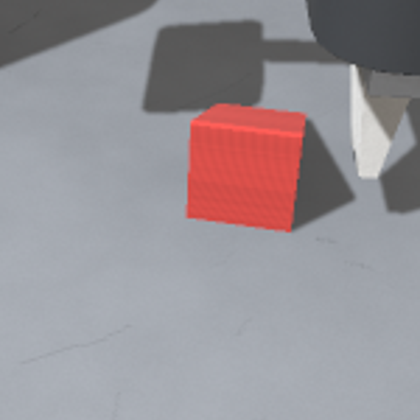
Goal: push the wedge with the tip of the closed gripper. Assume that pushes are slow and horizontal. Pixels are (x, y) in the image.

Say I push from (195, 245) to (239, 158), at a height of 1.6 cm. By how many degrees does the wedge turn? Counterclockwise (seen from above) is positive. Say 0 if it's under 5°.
0
